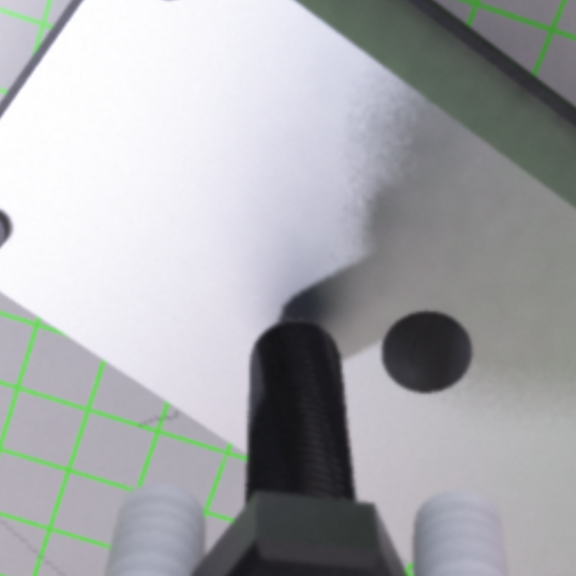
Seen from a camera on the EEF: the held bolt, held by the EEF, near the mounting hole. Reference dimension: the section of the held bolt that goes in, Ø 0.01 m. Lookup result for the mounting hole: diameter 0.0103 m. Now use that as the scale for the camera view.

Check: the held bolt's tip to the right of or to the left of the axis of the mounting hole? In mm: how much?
left, 14.4 mm

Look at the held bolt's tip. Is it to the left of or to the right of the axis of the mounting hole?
left

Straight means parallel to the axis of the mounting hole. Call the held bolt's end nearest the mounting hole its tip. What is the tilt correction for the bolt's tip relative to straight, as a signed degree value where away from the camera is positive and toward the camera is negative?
-6°

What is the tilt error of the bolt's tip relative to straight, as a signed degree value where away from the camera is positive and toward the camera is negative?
+6°

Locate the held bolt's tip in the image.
(295, 359)

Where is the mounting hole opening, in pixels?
(426, 352)

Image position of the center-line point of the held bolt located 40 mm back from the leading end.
(301, 520)

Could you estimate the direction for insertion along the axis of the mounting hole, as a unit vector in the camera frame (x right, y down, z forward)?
[0.03, -0.37, 0.93]

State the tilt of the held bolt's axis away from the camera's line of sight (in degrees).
20 deg

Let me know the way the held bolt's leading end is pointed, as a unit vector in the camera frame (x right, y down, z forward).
[-0.02, -0.28, 0.96]

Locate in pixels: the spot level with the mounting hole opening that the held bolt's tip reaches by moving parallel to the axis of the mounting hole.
(297, 335)
